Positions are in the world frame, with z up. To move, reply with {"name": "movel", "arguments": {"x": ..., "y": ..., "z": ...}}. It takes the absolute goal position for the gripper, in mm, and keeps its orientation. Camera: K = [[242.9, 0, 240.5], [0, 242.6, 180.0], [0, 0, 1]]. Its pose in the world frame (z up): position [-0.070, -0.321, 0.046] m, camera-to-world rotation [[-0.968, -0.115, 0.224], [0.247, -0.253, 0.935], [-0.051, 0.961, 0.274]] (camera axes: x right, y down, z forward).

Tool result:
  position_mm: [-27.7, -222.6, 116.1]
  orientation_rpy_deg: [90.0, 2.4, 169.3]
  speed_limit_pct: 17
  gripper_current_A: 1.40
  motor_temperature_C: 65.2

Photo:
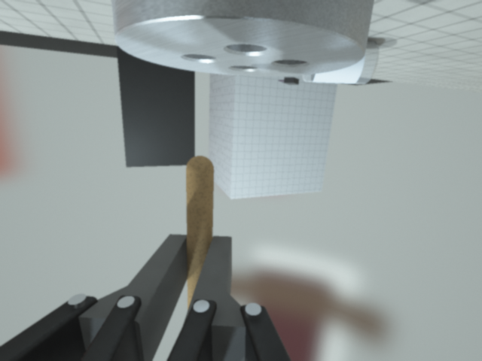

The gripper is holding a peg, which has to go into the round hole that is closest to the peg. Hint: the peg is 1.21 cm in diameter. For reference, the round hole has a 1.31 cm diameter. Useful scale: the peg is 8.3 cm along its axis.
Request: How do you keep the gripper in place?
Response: {"name": "movel", "arguments": {"x": -27.7, "y": -222.6, "z": 116.1}}
